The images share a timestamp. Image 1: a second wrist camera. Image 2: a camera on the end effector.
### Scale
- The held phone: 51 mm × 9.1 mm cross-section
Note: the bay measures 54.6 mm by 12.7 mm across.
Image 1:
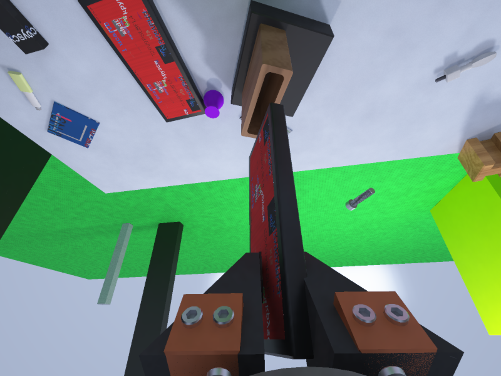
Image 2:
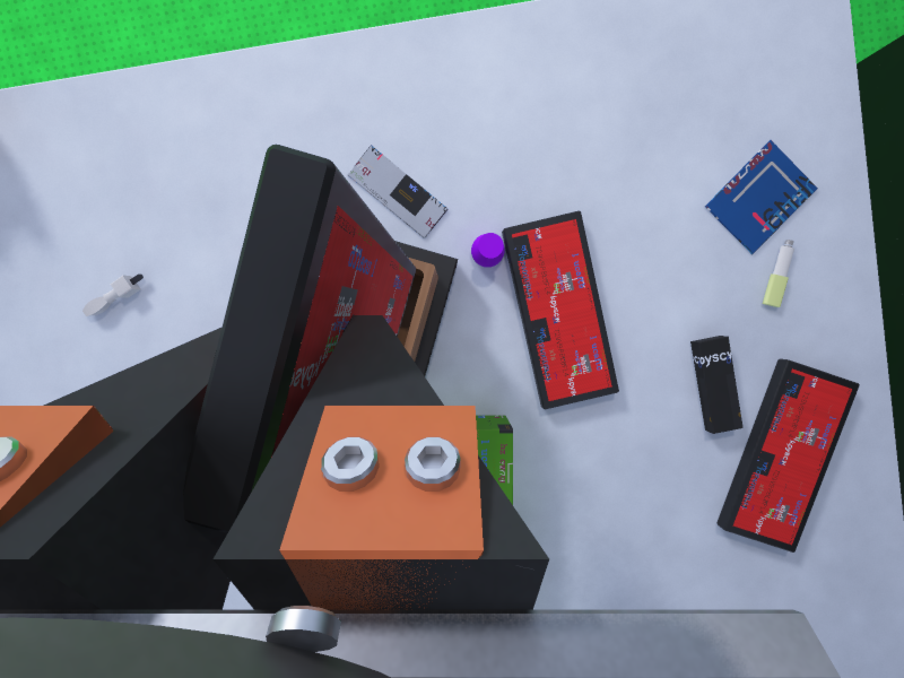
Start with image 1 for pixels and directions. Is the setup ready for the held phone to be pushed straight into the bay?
Yes. It's lined up and straight, so slide it straight in.
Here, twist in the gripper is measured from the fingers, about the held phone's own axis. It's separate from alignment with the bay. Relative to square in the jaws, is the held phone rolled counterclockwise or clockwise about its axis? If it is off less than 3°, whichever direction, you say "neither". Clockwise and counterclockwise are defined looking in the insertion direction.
Clockwise
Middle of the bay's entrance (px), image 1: (263, 108)
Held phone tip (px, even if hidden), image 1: (264, 134)
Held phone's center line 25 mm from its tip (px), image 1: (265, 163)
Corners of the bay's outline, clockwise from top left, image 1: (266, 71), (285, 75), (261, 135), (246, 133)
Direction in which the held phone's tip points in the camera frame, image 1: [-0.01, -0.84, 0.55]
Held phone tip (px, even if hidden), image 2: (390, 323)
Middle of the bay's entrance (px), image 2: (397, 322)
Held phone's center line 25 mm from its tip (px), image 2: (379, 324)
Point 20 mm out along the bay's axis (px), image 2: (391, 323)
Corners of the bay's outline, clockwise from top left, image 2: (399, 263), (425, 271), (394, 380), (369, 373)
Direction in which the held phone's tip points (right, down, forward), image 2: [0.00, -0.06, 1.00]
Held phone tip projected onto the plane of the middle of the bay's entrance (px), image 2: (398, 322)
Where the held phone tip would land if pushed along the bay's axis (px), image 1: (262, 108)
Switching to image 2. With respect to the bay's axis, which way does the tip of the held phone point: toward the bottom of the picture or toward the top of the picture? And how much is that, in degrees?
0°
